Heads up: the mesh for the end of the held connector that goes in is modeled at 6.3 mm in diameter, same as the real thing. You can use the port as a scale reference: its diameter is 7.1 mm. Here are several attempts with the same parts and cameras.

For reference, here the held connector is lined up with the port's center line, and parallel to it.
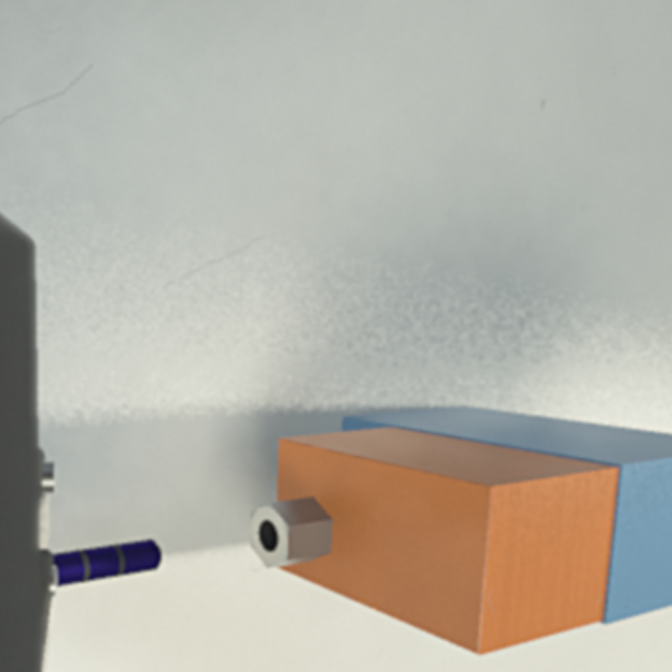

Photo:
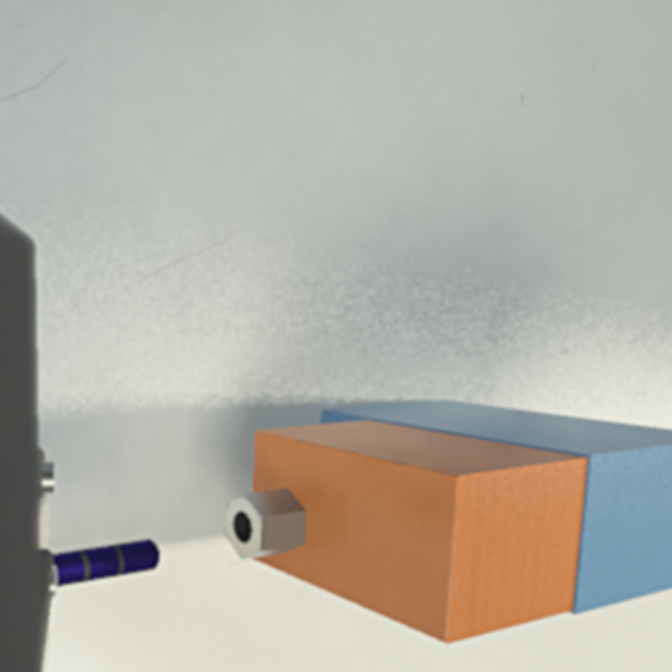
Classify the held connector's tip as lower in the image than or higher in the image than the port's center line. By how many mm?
Lower, 2.6 mm
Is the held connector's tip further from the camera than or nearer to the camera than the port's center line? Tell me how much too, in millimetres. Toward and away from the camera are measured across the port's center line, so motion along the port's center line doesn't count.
Nearer, 1.9 mm
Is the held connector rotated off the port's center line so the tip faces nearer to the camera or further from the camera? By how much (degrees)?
Further, 2°
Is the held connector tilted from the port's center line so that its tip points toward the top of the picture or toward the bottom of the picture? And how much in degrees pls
0°

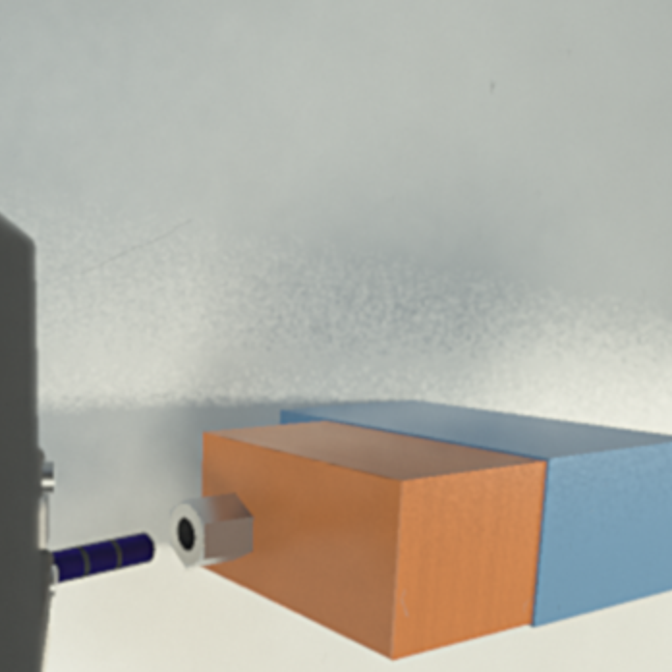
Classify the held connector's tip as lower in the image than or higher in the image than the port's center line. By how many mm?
Lower, 1.4 mm
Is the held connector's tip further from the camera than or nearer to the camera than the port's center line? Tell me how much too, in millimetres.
Further, 3.0 mm
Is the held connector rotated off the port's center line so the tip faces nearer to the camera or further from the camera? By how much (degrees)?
Further, 6°
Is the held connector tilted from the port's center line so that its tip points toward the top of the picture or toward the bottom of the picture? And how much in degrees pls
Up, 3°

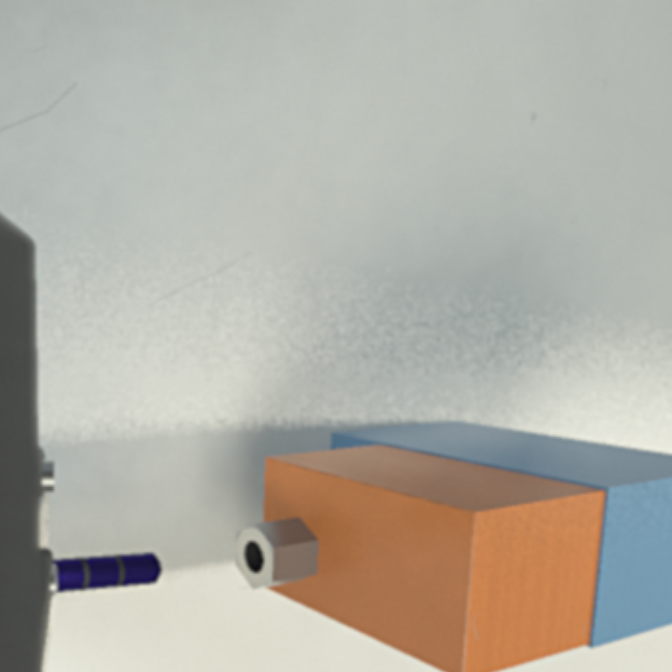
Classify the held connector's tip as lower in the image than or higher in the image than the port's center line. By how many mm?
Higher, 1.2 mm
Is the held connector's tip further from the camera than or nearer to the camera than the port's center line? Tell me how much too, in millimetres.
Nearer, 0.4 mm
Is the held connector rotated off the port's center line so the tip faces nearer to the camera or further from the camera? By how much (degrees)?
Further, 1°
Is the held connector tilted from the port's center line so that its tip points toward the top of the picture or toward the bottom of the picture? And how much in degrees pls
Down, 4°

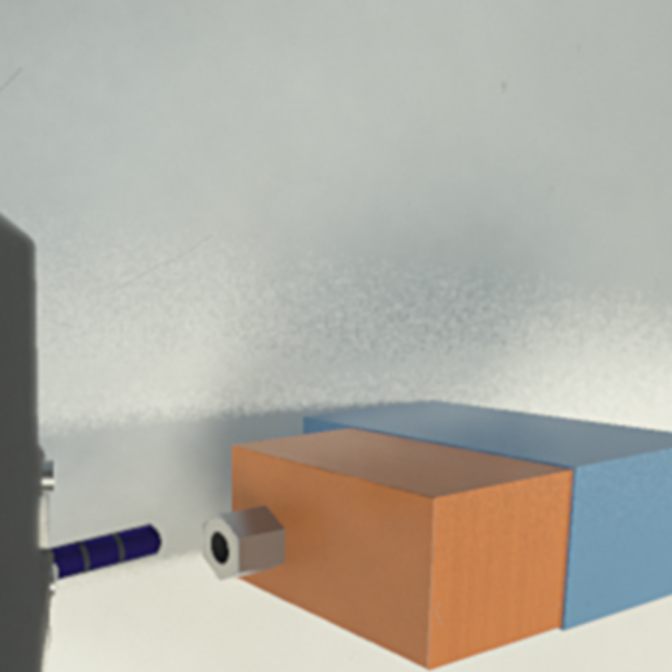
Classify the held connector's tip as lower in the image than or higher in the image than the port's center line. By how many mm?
Higher, 4.4 mm
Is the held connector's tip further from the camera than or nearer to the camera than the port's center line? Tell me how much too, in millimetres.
Nearer, 2.6 mm
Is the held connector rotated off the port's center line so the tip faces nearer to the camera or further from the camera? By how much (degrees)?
Nearer, 1°
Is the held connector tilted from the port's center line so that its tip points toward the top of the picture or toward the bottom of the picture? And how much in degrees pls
Up, 3°

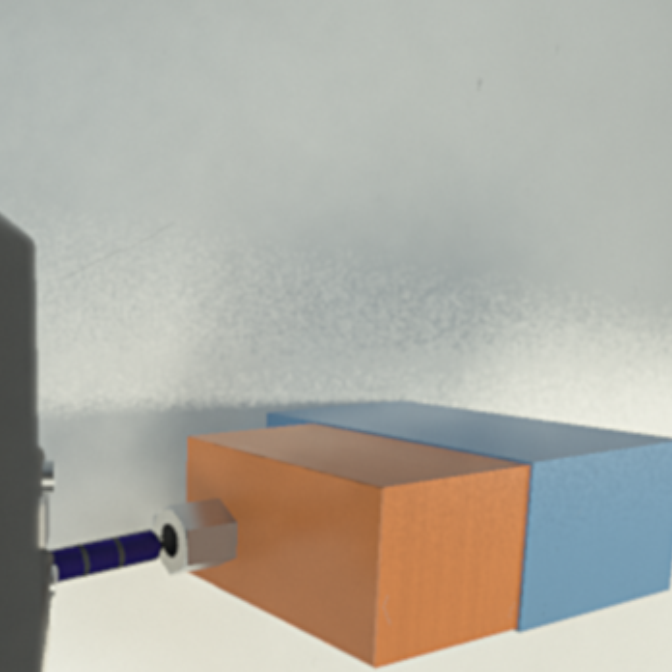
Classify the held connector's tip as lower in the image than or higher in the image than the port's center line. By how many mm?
Lower, 0.3 mm
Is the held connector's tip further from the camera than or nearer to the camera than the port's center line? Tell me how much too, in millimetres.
Nearer, 1.2 mm
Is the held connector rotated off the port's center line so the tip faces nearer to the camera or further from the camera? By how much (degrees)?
Nearer, 1°
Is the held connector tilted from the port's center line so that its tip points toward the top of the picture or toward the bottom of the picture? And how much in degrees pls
Up, 3°

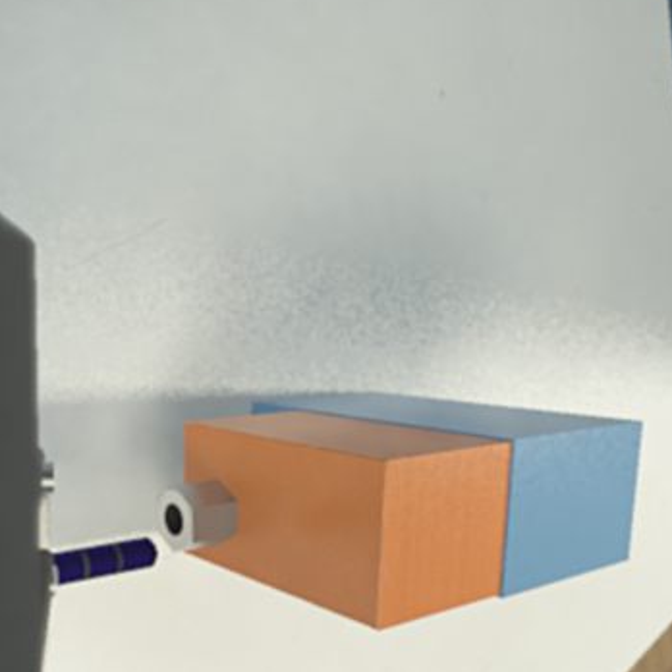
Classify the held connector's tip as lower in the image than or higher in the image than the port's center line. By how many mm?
Lower, 5.7 mm
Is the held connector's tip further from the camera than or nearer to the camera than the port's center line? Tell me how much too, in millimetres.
Nearer, 3.3 mm
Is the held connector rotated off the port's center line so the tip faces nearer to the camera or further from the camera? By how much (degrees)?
0°
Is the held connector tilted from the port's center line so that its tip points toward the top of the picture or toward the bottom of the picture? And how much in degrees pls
0°

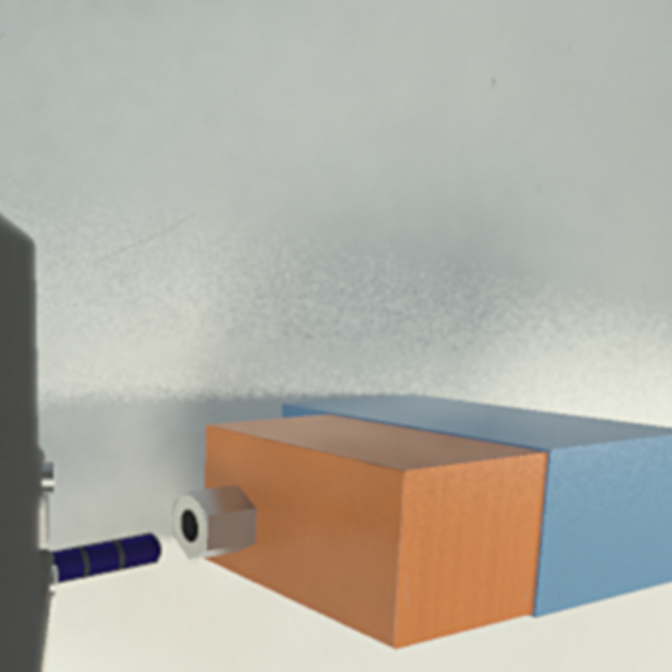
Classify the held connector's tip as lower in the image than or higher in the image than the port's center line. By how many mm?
Lower, 3.2 mm
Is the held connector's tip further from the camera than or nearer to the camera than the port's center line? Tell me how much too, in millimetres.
Nearer, 0.9 mm
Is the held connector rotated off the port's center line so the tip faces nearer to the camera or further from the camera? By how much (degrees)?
Nearer, 1°
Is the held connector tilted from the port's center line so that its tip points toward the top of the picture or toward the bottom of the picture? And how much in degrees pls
Up, 2°
